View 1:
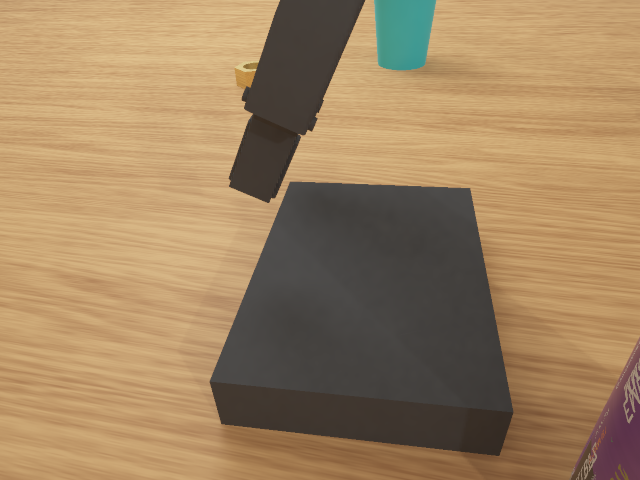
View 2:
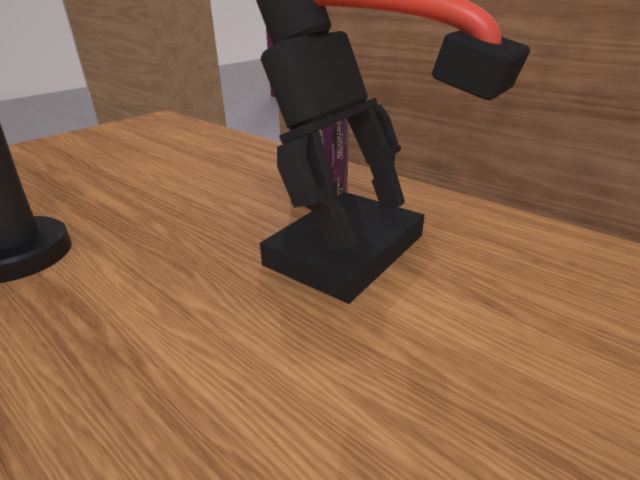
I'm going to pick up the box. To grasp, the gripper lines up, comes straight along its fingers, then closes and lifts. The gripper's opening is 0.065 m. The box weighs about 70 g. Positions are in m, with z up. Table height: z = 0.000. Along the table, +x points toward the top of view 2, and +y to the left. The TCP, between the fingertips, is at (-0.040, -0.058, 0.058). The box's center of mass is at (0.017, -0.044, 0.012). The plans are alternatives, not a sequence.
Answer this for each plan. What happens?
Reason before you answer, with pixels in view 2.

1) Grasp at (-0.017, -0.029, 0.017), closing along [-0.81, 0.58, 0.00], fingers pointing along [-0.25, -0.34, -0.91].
Open fingertips: (307, 271) and (351, 237)
Their height above the table: 0.017 m
Way in: a finger hits the box at (343, 225).
Answer: A finger hits the box on the way in.

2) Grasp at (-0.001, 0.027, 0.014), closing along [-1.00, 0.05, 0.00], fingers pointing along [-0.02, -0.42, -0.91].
Open fingertips: (260, 268) and (272, 229)
Their height above the table: 0.014 m
Way in: clear.
The fingers overlap it by 0.010 m from their tips.
They meet a corner or a slope.
That's too steep for friction to hold.
Answer: It slips out as the fingers close.
